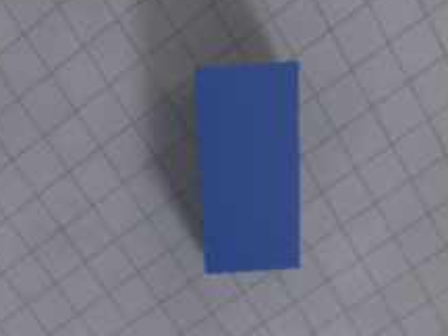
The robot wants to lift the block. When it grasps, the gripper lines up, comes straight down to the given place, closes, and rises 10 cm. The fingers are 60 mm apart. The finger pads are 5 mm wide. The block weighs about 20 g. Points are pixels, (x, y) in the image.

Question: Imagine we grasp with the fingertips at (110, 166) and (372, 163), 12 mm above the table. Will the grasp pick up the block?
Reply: Yes.
